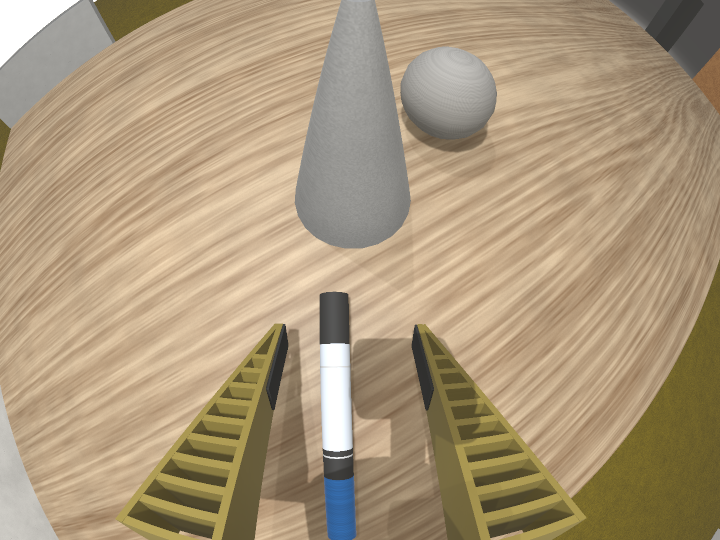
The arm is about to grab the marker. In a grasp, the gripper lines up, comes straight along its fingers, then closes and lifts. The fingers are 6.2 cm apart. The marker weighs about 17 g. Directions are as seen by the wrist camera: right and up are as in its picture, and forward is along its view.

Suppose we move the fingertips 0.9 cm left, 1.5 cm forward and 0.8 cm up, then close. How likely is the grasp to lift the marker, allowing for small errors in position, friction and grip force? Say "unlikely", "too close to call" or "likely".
likely
